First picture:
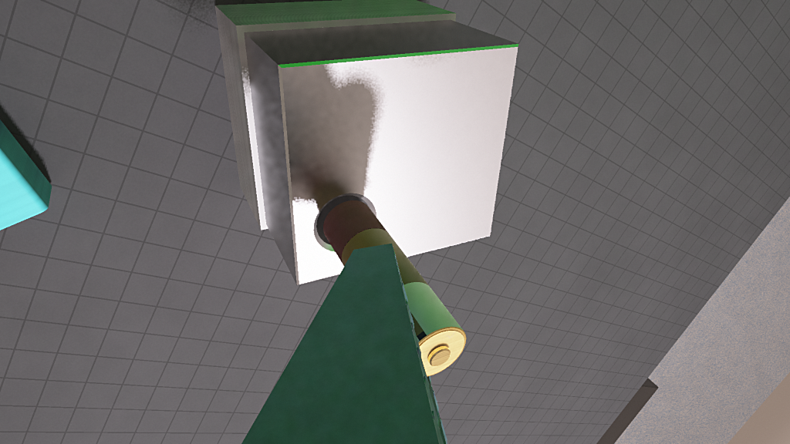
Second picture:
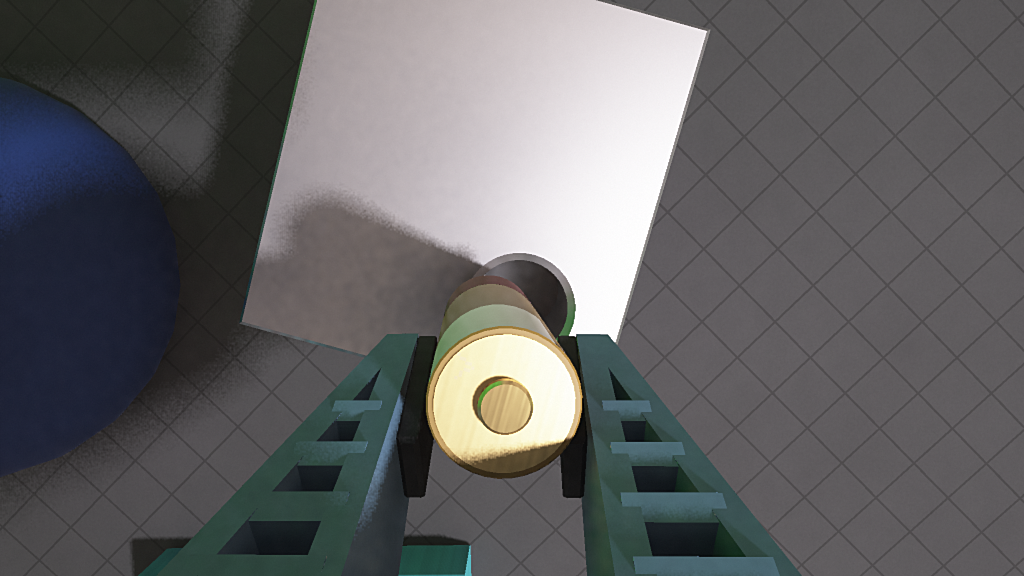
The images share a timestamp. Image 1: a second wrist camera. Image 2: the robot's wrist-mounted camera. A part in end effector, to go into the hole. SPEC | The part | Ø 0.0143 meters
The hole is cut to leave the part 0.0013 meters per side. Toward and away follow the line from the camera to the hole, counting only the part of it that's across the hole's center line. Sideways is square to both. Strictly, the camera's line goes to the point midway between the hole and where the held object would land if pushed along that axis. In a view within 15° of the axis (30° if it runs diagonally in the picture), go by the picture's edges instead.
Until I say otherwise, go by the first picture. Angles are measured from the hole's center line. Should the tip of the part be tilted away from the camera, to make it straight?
Yes

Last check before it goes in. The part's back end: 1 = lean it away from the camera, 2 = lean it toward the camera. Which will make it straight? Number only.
2

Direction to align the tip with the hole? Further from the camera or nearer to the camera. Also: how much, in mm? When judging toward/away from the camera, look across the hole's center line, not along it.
5.1 mm further
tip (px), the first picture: (347, 221)
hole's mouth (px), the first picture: (345, 223)
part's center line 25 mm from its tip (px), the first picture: (386, 278)
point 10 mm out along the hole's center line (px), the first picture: (358, 240)
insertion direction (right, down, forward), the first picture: [-0.43, -0.48, 0.76]
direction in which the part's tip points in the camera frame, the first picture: [-0.44, -0.55, 0.71]
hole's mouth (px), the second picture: (519, 309)
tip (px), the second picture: (488, 318)
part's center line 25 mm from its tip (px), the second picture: (494, 349)
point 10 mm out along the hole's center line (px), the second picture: (518, 317)
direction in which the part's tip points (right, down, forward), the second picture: [-0.07, -0.11, 0.99]
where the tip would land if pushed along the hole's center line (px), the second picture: (490, 312)
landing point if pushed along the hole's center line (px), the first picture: (339, 210)

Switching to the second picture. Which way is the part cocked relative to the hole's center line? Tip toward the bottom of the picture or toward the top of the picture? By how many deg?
1° up
